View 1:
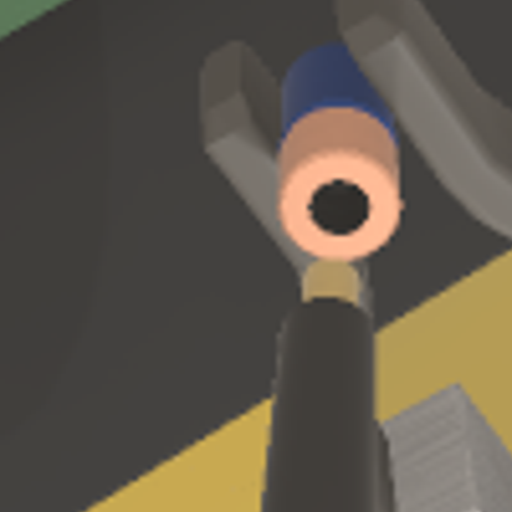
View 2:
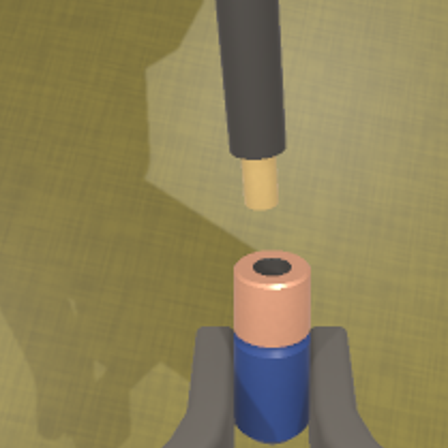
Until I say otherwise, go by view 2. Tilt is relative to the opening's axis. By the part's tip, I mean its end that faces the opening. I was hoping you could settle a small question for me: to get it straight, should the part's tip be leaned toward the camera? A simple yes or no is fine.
Yes
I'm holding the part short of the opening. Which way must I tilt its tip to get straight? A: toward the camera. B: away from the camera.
A
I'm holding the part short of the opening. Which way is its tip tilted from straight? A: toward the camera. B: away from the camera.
B
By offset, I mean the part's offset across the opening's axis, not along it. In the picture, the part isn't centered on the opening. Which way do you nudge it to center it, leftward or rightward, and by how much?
Rightward, 1.4 mm
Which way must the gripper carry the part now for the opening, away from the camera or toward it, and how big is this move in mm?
Away from the camera, 0.9 mm.
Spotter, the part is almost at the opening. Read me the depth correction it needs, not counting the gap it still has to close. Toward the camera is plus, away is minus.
-0.9 mm
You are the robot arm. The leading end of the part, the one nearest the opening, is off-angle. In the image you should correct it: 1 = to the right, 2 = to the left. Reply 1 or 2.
2
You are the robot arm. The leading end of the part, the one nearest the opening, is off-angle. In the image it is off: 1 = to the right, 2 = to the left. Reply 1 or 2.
1
